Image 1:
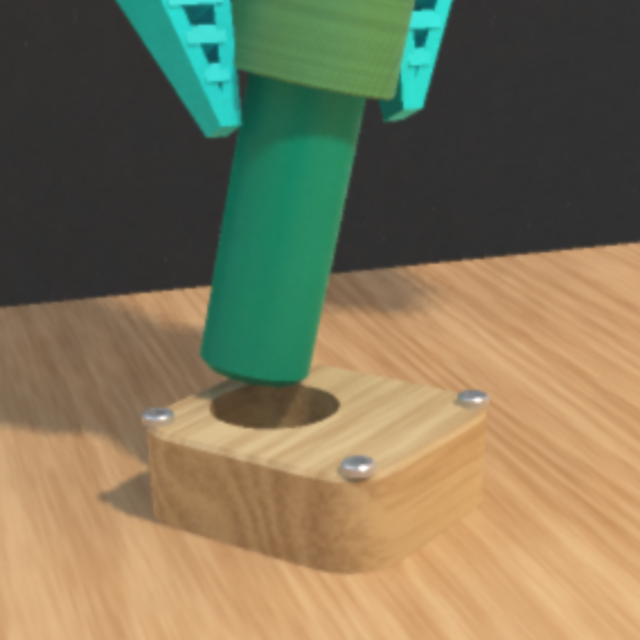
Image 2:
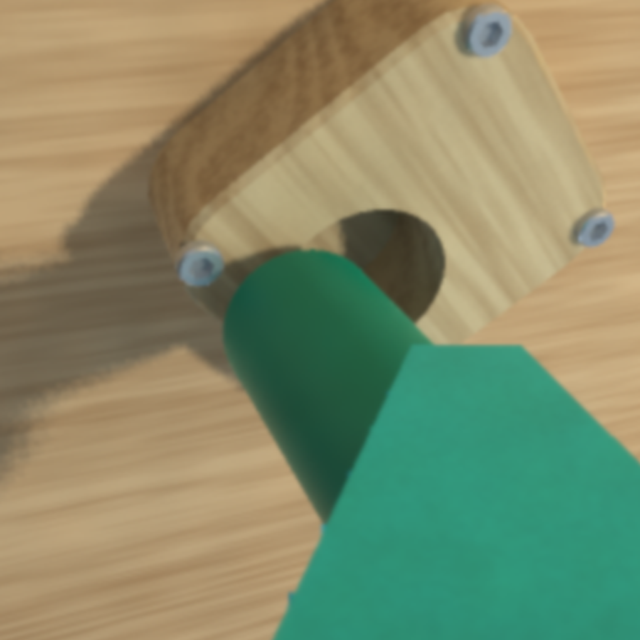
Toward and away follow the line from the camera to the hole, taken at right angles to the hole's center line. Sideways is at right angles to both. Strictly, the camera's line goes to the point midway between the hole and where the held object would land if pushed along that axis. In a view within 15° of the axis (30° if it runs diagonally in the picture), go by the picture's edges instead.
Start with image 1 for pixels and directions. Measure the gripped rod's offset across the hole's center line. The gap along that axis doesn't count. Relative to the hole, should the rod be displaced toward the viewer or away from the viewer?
Toward the viewer

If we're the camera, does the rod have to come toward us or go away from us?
toward us

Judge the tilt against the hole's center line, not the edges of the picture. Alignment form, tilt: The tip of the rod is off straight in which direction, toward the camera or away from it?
The tip is off straight by 3.6° toward the camera.

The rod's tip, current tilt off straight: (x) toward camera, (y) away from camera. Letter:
x

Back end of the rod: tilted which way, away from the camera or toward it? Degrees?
Away from the camera, 3.6°

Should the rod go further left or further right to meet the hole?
right

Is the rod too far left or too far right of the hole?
left

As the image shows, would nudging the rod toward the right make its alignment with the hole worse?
No

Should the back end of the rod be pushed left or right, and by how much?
Left, 12.9°
